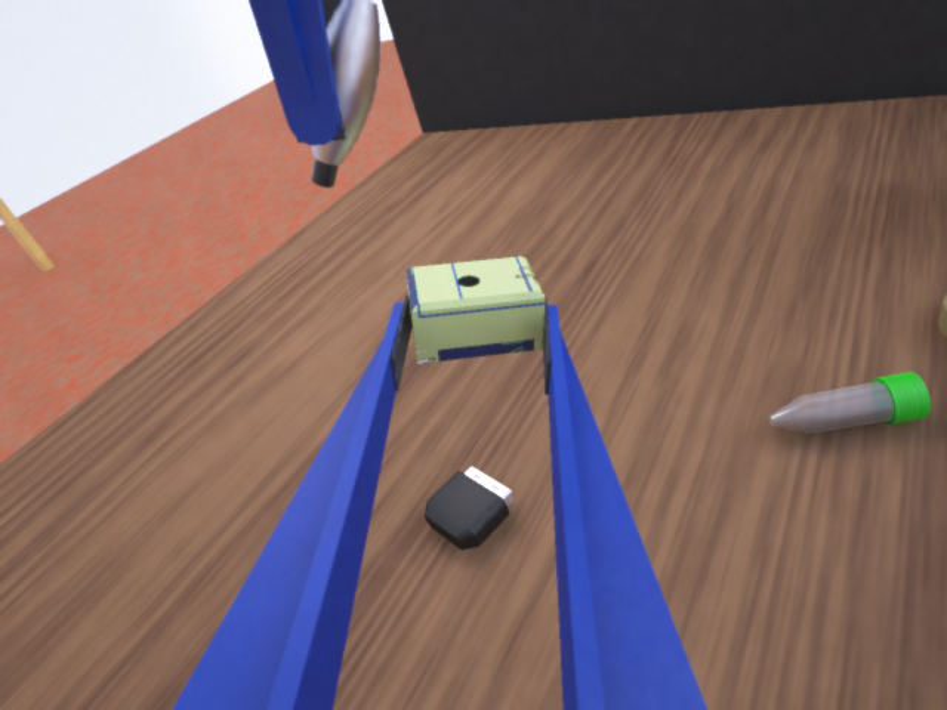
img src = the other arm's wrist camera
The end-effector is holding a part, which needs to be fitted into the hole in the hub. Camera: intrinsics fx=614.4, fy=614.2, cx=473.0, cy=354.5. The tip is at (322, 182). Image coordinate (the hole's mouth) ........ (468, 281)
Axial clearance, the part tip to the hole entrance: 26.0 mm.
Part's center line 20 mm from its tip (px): (343, 86)
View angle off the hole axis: 61°
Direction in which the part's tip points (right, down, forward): [-0.33, 0.78, 0.53]
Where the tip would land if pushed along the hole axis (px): (341, 289)
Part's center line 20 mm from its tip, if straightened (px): (304, 81)
